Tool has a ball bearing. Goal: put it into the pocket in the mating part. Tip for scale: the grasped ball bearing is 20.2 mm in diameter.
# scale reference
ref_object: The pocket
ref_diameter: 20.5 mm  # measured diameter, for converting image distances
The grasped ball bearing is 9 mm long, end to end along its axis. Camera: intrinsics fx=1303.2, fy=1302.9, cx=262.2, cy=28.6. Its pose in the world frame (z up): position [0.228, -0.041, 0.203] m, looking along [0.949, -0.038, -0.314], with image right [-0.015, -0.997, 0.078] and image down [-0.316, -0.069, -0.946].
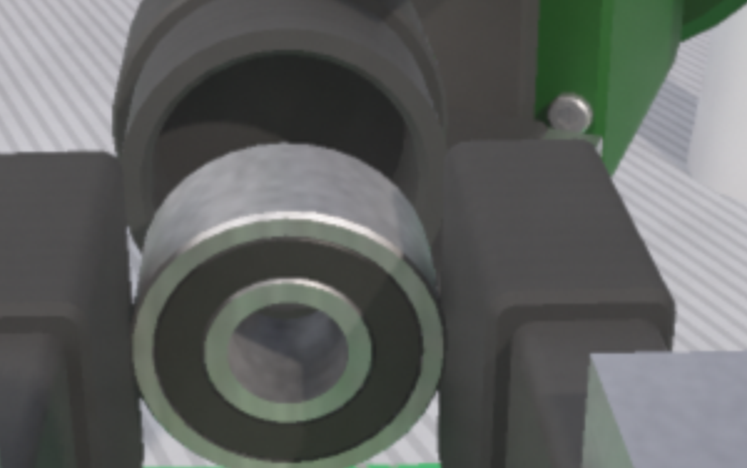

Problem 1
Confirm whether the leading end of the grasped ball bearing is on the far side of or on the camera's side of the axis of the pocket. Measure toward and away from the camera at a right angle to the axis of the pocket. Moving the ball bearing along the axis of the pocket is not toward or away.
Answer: far side
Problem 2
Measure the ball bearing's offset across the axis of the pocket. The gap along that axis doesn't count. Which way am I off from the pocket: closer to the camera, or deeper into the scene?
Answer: Deeper into the scene.
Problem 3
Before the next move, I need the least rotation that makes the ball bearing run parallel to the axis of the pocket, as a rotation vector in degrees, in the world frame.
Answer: [0, 2, 1]
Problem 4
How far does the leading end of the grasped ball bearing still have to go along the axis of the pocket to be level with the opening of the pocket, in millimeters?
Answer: 8.5 mm
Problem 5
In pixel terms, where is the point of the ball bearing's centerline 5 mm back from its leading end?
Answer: (286, 314)
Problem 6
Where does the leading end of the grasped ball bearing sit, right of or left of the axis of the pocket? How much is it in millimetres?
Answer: left, 0.4 mm
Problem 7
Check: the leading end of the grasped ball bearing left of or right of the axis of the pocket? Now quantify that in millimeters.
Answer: left, 0.4 mm
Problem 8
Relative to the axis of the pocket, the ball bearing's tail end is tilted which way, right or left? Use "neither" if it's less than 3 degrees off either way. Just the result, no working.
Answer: neither
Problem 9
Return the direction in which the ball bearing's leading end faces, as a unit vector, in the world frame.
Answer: [1.00, -0.01, 0.06]
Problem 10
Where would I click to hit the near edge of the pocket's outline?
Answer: (275, 58)
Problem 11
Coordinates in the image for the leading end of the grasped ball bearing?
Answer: (285, 273)
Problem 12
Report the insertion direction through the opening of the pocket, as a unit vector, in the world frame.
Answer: [1.00, 0.01, 0.02]
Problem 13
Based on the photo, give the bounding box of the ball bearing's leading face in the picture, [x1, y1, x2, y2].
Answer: [141, 144, 429, 391]
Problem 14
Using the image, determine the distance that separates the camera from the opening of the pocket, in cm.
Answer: 9.9 cm
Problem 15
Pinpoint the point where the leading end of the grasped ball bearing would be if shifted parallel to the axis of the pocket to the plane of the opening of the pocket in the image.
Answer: (281, 215)
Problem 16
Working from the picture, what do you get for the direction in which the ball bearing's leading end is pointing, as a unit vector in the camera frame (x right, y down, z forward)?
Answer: [0.00, -0.37, 0.93]
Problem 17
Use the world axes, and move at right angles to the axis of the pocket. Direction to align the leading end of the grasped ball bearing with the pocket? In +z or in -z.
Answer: +z
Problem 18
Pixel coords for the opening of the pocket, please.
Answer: (284, 184)
